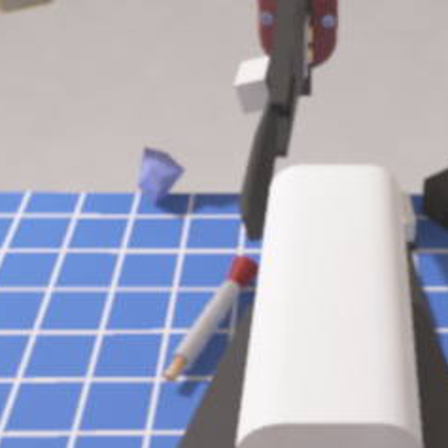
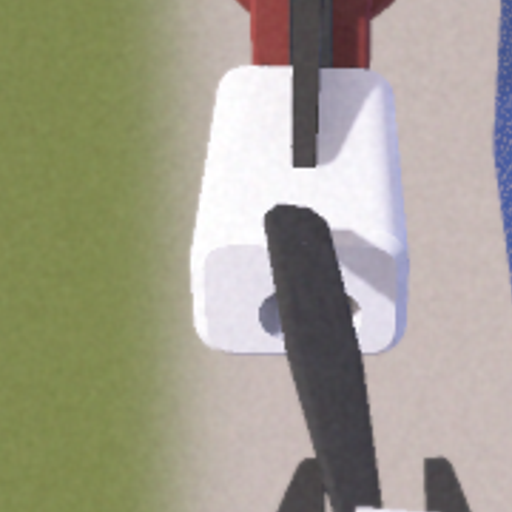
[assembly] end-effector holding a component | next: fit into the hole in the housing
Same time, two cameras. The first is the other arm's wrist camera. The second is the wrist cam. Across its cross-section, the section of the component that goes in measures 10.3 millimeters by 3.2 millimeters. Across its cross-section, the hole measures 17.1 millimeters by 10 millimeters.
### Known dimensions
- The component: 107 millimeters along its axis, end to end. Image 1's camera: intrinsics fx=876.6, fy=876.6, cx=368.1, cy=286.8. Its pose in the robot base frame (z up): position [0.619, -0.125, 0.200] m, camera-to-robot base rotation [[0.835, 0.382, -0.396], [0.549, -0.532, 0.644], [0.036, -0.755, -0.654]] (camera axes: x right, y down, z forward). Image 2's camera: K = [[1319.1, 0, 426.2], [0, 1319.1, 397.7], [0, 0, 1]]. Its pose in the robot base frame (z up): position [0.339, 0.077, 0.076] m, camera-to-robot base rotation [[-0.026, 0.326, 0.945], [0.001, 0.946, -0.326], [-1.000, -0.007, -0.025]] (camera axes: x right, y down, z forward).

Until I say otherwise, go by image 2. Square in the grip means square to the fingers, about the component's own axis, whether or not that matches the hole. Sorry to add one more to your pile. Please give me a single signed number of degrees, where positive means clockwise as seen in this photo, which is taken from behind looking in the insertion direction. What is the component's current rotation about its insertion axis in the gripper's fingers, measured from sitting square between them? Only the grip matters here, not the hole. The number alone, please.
15
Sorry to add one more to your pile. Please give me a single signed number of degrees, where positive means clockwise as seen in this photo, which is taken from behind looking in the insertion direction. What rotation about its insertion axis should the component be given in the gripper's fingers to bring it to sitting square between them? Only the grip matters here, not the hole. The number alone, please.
-15
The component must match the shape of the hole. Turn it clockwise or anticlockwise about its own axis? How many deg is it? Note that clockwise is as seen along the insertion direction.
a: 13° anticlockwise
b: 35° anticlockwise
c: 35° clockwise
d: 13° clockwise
a
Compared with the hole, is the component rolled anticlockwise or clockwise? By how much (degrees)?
13° clockwise
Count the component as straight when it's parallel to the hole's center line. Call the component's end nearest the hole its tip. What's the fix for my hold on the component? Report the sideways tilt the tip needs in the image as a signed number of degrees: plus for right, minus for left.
7°
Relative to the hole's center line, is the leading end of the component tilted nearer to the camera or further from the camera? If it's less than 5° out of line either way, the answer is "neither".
neither
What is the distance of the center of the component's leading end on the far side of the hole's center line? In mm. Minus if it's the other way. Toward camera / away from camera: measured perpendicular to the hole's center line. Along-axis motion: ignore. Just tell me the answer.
-20.6
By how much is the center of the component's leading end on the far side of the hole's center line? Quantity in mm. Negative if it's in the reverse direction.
-20.6
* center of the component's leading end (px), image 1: [249, 228]
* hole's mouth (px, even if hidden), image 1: [351, 243]
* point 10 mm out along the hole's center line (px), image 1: [351, 215]
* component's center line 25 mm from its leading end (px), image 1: [259, 177]
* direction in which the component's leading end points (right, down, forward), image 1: [0.02, 0.52, -0.85]
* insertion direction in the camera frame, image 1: [0.02, 0.62, -0.78]
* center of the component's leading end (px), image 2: [293, 210]
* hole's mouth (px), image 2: [310, 316]
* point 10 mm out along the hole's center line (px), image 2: [309, 350]
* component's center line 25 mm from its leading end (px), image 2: [311, 295]
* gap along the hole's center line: 1.6 mm
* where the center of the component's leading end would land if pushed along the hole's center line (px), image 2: [293, 205]
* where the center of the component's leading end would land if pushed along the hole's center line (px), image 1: [248, 233]
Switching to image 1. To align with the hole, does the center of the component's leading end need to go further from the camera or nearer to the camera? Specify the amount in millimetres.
0.4 mm further
